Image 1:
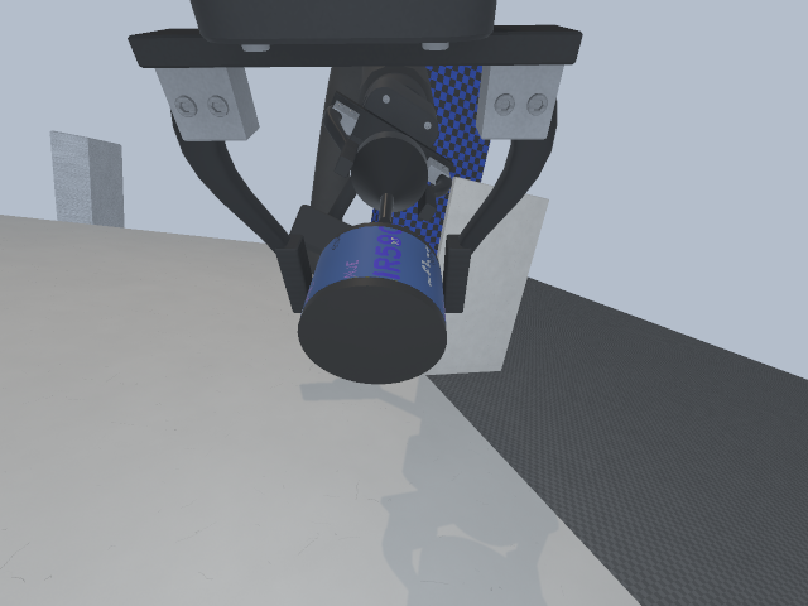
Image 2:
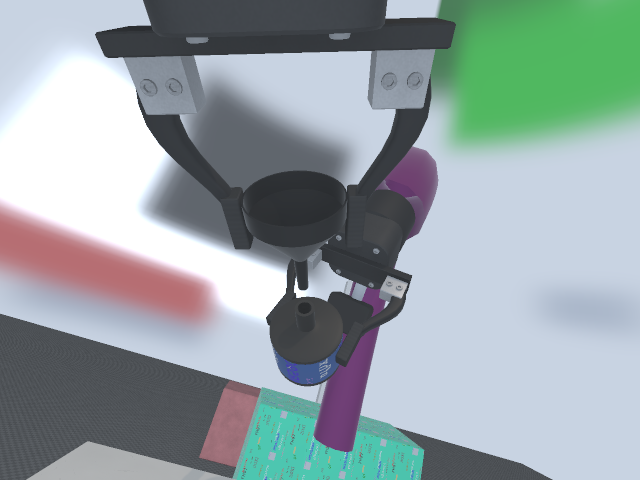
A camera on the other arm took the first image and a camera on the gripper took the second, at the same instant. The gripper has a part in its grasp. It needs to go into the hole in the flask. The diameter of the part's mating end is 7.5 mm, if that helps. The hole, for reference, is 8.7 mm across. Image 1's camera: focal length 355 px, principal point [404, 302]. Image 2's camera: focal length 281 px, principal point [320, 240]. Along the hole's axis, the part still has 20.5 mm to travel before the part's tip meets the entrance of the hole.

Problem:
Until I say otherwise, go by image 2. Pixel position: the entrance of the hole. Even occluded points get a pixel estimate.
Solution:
[304, 307]

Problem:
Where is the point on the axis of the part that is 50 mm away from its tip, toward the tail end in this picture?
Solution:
[296, 217]

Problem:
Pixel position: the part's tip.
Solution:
[303, 286]

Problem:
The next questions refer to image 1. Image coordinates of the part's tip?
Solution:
[384, 222]

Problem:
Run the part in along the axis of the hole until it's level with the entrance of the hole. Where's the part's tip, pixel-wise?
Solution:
[382, 246]

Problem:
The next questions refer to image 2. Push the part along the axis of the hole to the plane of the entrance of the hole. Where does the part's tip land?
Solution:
[305, 307]

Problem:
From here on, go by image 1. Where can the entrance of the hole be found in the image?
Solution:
[382, 246]

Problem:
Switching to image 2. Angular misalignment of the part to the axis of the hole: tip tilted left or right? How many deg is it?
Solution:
0.0 degrees

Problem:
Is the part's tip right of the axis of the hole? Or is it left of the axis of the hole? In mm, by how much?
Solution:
0 mm

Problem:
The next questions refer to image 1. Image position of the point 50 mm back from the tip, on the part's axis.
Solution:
[389, 178]

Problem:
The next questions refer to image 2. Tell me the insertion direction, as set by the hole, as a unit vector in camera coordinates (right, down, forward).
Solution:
[0.02, 0.76, 0.65]

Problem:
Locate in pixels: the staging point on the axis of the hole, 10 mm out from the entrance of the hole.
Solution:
[303, 298]

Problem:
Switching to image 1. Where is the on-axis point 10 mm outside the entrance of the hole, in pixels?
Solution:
[384, 234]
